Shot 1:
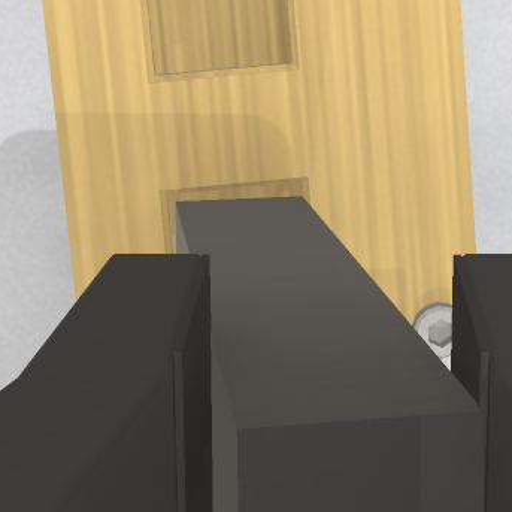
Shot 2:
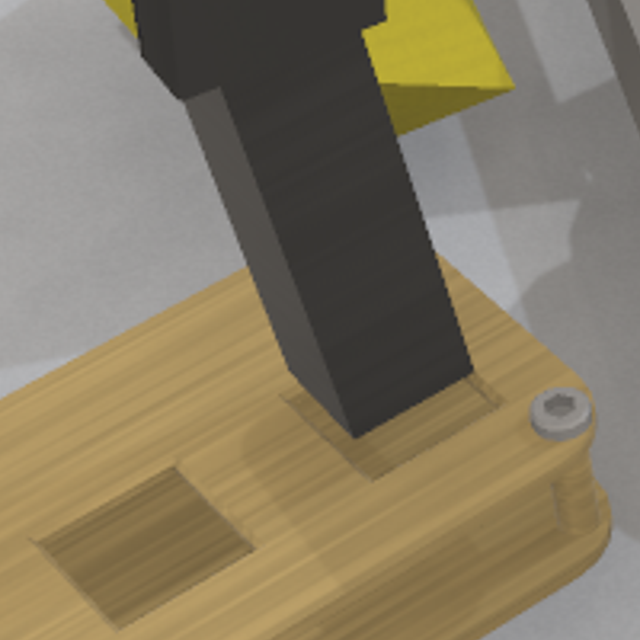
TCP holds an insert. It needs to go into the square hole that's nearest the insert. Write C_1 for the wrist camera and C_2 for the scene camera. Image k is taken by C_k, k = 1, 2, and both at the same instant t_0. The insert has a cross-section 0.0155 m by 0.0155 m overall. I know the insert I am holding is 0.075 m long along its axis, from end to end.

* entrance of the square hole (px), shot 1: x=240, y=255
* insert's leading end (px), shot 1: x=240, y=261
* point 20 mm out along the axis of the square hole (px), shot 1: x=241, y=309
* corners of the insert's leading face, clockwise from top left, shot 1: x=175, y=201, x=302, y=196, x=303, y=319, x=177, y=327
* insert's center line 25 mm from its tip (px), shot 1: x=265, y=318
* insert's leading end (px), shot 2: x=381, y=371
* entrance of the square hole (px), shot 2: x=392, y=398
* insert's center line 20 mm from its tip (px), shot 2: x=331, y=233
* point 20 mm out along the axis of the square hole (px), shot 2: x=363, y=266
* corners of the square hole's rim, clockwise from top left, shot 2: x=287, y=394, x=412, y=324, x=499, y=401, x=372, y=476
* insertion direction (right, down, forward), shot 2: [0.02, 0.66, 0.75]
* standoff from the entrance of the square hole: 4.6 mm
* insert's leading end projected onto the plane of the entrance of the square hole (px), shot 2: x=388, y=401
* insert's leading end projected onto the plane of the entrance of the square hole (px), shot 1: x=240, y=250
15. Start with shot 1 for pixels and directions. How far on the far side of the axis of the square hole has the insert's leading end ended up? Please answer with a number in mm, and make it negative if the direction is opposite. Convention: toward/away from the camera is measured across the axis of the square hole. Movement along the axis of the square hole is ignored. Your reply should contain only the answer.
-0.7
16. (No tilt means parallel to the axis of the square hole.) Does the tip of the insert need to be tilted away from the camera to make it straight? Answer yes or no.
no
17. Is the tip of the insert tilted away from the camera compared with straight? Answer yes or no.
yes
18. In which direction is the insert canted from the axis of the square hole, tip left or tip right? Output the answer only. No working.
left
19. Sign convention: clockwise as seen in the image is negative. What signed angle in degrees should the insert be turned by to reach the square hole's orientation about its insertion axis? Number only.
4
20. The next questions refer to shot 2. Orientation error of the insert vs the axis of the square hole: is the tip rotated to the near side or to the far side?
near side
